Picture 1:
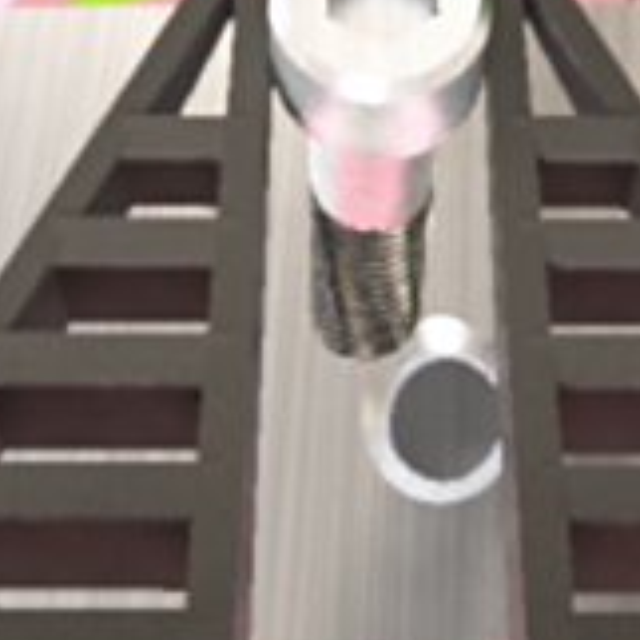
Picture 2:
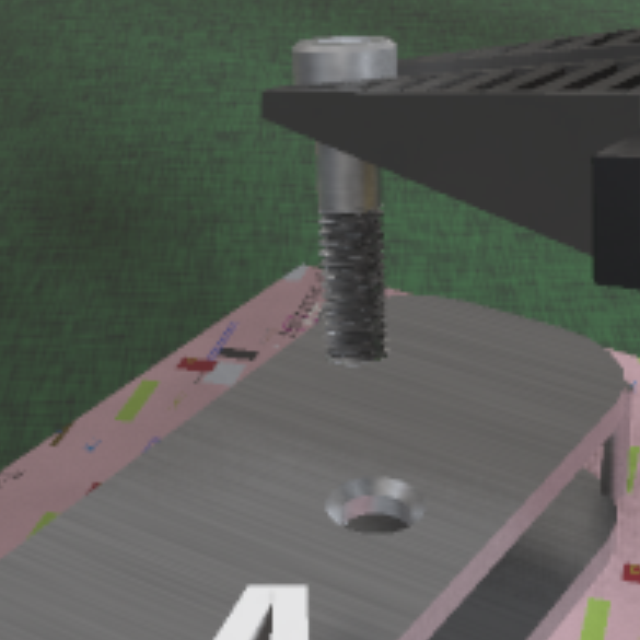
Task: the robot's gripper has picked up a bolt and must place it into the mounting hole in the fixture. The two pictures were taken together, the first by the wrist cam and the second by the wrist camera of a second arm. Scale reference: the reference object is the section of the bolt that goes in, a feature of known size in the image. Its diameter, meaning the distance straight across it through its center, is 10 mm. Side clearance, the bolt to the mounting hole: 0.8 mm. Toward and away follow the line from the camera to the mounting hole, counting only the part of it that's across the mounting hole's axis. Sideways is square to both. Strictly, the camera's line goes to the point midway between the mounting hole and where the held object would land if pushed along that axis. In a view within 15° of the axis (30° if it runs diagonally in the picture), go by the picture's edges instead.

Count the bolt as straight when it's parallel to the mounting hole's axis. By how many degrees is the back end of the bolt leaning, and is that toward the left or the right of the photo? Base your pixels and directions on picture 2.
2.3°, toward the left.

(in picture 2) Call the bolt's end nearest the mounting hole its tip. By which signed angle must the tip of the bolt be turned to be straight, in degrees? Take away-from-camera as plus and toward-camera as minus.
+13.0°

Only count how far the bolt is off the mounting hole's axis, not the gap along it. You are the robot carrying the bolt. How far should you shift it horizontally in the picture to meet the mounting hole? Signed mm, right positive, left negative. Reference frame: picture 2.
+3.0 mm

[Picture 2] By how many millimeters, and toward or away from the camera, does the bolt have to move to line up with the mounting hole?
1.9 mm away from the camera.
